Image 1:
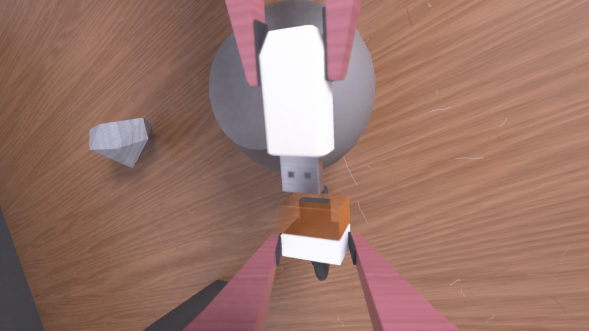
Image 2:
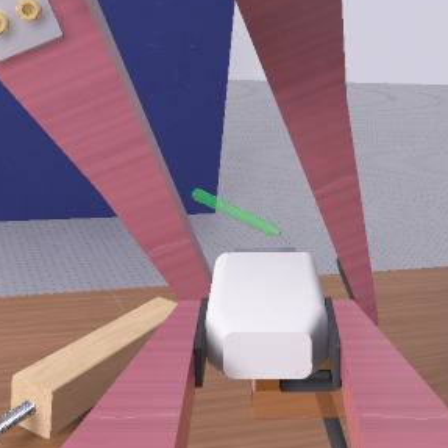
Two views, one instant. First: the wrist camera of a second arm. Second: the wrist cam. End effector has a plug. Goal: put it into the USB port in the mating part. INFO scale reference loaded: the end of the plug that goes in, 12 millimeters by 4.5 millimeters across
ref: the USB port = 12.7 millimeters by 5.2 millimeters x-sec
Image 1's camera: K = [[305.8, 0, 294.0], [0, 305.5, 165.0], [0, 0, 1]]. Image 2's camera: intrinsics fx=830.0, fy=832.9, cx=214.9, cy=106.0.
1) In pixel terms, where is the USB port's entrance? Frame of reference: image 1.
(314, 200)
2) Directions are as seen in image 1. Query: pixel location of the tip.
(303, 191)
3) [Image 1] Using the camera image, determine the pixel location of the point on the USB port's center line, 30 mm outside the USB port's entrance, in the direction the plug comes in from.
(310, 129)
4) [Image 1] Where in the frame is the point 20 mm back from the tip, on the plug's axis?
(299, 125)
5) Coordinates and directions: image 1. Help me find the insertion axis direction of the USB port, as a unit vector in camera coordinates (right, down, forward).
[0.06, 0.97, 0.24]
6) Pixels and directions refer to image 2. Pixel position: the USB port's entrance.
(308, 380)
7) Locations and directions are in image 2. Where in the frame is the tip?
(265, 258)
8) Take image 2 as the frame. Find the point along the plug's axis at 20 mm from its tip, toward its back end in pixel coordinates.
(266, 293)
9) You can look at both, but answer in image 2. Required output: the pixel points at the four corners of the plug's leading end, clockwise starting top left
(235, 247), (295, 247), (295, 269), (235, 269)
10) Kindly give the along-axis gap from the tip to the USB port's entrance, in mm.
15.8
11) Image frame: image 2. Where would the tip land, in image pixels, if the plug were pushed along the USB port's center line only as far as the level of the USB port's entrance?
(265, 236)
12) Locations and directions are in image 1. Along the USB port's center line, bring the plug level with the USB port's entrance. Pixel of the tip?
(306, 238)
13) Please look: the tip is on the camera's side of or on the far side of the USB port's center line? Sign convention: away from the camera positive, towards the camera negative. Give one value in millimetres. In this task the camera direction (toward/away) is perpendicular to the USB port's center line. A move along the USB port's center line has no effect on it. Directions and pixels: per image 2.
-33.7
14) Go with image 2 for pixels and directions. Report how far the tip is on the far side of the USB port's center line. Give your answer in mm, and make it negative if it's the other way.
-33.7
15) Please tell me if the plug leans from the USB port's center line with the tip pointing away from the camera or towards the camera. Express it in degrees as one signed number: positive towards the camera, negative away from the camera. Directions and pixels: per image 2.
0
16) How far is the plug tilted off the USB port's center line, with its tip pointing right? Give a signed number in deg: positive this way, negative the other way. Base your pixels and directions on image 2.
0
